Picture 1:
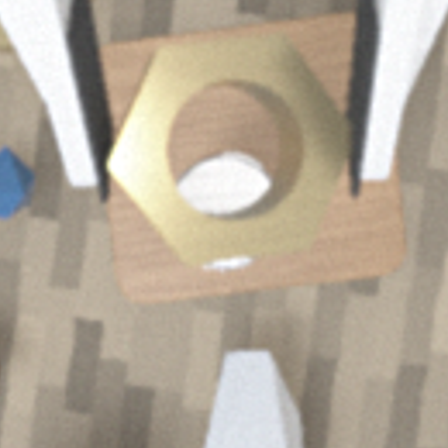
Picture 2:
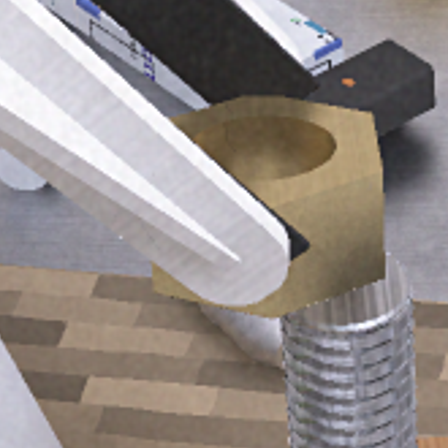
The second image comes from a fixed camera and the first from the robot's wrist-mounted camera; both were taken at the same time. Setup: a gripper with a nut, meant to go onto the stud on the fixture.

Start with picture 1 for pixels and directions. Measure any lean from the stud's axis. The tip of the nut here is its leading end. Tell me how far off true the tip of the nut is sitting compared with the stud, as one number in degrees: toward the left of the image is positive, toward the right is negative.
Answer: 10.5°
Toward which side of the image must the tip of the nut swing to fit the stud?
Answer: Right
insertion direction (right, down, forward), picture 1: [0.03, -0.09, 1.00]
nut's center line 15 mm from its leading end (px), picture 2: [263, 176]
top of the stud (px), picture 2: [344, 284]
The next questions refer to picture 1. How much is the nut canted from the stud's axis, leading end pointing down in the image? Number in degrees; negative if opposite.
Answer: -0.2
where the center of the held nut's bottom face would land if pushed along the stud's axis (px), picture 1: [219, 149]
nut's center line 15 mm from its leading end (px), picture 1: [230, 150]
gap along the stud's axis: 7.6 mm
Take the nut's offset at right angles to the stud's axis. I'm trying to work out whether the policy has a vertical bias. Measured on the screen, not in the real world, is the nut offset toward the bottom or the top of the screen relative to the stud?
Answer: Top
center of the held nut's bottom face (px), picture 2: [267, 254]
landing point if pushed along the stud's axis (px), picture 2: [270, 288]
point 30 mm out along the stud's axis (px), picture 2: [337, 145]
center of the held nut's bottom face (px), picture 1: [218, 149]
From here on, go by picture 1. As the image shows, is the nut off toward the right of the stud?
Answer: No
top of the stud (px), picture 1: [224, 212]
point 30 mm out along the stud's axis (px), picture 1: [220, 223]
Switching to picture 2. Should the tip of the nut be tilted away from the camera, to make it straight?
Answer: Yes
